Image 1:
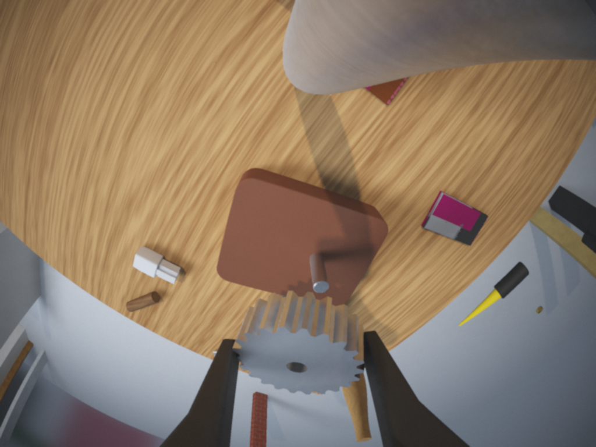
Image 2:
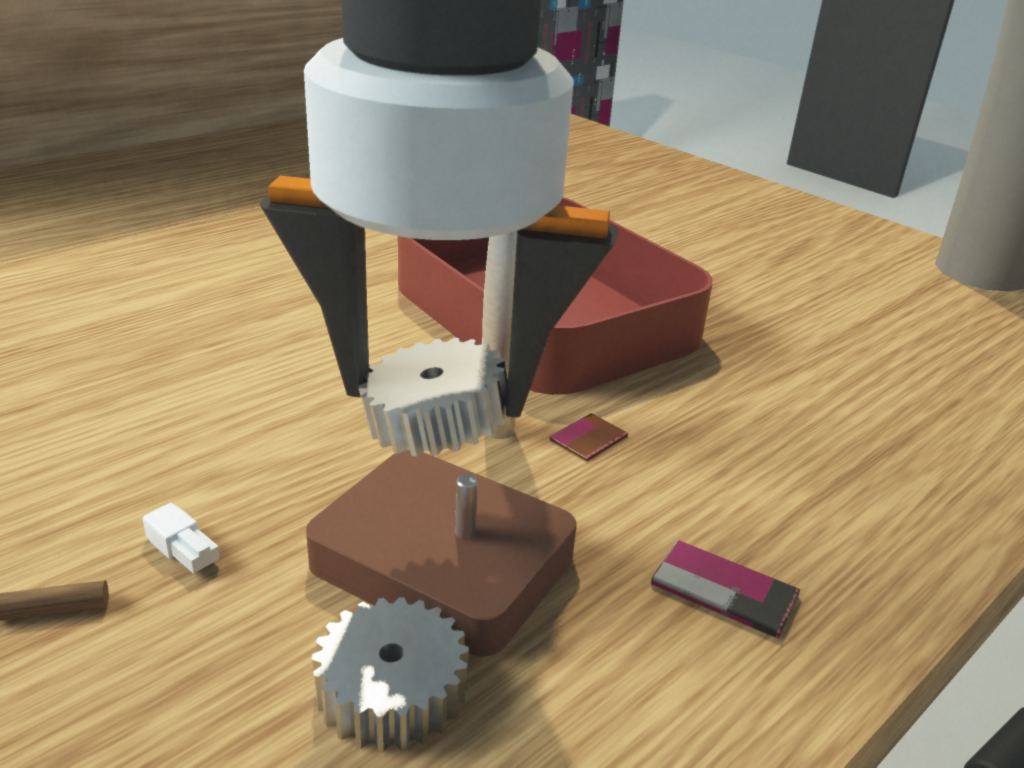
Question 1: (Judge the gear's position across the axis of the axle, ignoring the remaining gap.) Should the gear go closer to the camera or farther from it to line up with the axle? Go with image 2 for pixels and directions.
Closer

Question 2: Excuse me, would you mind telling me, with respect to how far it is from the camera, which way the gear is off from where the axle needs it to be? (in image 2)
Too far from the camera

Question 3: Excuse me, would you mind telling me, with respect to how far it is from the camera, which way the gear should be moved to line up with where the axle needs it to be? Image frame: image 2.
Nearer the camera

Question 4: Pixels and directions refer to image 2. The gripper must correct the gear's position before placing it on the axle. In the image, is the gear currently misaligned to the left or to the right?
To the left

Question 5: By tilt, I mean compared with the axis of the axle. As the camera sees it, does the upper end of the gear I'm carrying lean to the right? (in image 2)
No

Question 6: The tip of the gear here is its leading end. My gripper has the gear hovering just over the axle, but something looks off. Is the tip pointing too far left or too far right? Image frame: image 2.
Too far right.

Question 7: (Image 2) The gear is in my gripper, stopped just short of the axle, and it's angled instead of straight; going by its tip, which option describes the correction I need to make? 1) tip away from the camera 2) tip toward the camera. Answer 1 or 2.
1
